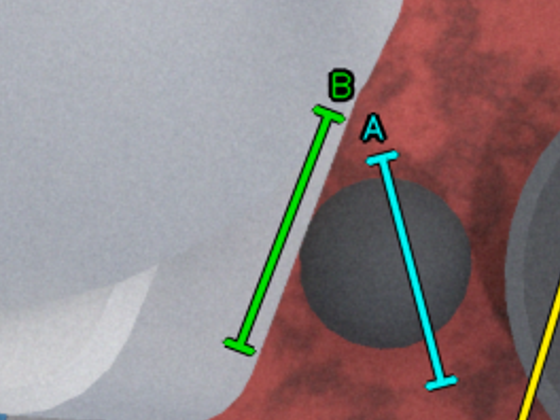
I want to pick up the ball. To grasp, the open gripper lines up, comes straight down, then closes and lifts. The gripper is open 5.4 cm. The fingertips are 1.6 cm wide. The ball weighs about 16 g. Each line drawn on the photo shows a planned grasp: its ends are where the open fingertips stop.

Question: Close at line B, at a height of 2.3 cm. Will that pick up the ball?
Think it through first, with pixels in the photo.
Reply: Open fingertips: (239, 346) and (328, 114)
Way in: clear.
The fingers overlap it by 0.7 cm from their tips.
They only catch its edge, so the first finger pushes it aside.
Answer: No.
